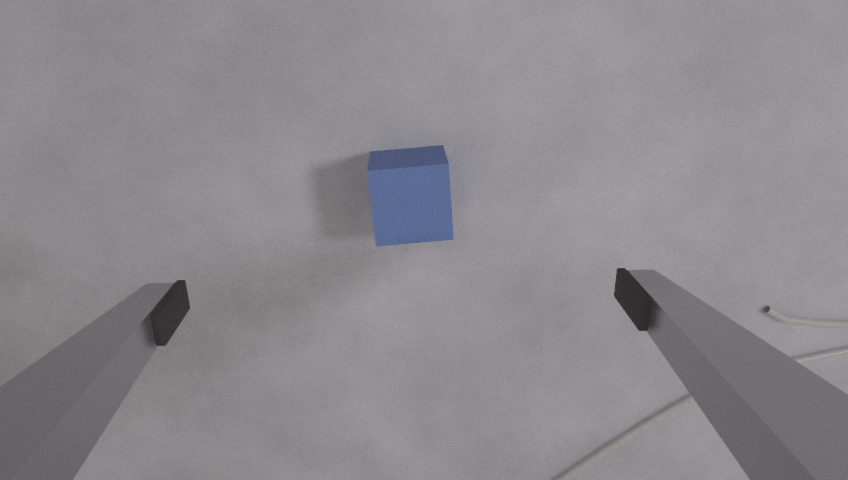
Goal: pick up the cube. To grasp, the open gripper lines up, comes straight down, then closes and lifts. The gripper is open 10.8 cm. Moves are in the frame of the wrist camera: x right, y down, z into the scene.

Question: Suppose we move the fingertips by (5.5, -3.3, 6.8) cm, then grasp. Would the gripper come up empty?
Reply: Yes.

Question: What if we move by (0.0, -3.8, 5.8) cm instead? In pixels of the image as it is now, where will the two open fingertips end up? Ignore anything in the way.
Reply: (253, 169) and (564, 162)

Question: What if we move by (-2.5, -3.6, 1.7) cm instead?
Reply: (123, 157) and (509, 149)

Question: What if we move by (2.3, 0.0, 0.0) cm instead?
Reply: (280, 293) and (704, 281)

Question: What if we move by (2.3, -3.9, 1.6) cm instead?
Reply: (292, 148) and (677, 140)
